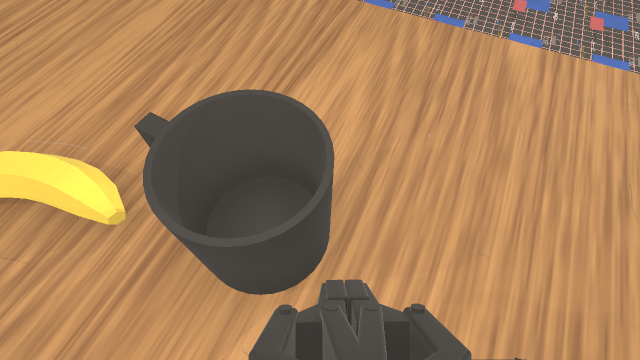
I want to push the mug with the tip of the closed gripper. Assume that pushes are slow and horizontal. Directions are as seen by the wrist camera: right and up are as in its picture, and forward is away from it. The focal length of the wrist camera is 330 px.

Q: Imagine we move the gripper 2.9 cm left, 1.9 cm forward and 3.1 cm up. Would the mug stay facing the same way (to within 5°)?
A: Yes

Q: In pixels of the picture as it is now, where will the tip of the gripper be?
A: (281, 224)

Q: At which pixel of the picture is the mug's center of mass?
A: (249, 201)

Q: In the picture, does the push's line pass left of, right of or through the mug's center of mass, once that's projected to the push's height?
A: Through it
